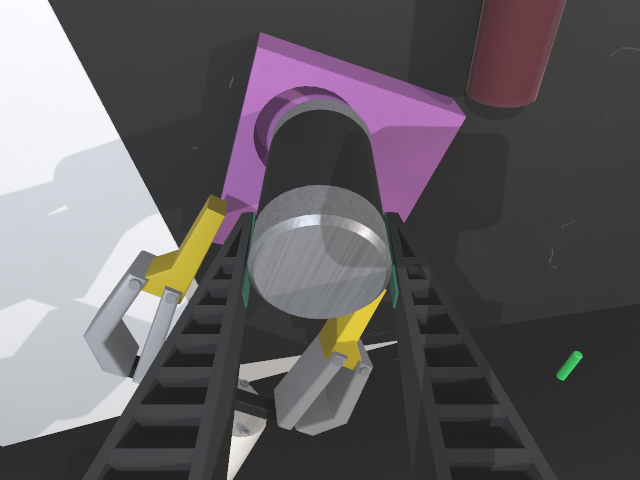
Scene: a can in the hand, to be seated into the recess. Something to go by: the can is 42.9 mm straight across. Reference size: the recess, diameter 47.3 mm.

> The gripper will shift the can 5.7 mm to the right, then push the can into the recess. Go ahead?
Not yet. That move goes the wrong way. Tilt the can's tail end 4° to the right, pivoting on its leading end. Move the can 5.7 mm to the left. Then push it straight in.
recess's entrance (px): (307, 139)
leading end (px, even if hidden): (320, 145)
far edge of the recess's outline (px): (312, 184)
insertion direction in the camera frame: [-0.06, -0.64, 0.76]
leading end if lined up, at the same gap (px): (307, 143)
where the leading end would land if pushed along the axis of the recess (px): (320, 140)
